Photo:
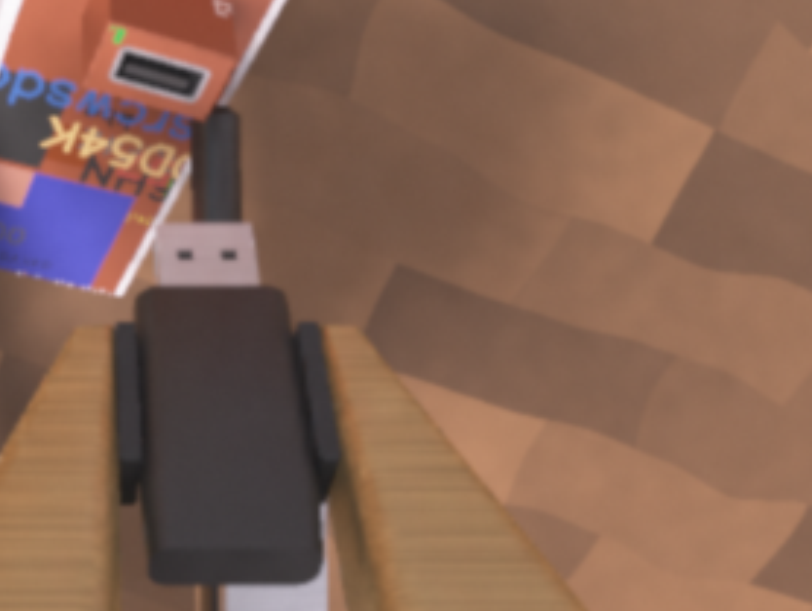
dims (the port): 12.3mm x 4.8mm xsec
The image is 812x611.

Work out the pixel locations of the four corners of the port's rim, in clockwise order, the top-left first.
(124, 49), (206, 73), (192, 99), (112, 76)

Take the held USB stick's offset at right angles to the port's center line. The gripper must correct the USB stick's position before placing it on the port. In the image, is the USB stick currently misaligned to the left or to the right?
To the right

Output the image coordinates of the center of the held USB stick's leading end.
(202, 234)

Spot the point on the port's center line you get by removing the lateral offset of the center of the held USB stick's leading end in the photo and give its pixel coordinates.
(170, 225)

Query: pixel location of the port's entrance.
(159, 75)

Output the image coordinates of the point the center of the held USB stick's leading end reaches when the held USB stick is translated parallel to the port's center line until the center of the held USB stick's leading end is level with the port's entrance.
(187, 84)

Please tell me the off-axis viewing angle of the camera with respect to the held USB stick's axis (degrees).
46°

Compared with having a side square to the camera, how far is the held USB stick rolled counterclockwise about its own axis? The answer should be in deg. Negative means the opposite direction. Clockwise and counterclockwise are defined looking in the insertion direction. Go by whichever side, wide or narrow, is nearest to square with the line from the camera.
-9

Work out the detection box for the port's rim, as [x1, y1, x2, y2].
[112, 49, 206, 99]

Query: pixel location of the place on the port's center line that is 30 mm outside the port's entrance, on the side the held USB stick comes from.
(170, 223)

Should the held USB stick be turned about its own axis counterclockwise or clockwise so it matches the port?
clockwise

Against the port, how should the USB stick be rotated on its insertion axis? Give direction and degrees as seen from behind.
Clockwise 19°

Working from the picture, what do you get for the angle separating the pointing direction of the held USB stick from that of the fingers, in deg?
0°

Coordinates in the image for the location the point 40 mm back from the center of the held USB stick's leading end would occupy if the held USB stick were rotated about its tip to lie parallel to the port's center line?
(229, 512)

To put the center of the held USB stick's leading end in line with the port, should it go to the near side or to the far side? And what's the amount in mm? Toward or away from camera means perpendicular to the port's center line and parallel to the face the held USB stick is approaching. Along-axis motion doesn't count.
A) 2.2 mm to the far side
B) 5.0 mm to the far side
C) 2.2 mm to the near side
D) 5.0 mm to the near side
C

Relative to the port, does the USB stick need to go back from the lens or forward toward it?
Forward toward the lens, 2.2 mm.

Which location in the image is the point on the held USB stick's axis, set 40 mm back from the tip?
(229, 512)

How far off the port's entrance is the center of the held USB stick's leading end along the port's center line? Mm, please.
30.3 mm
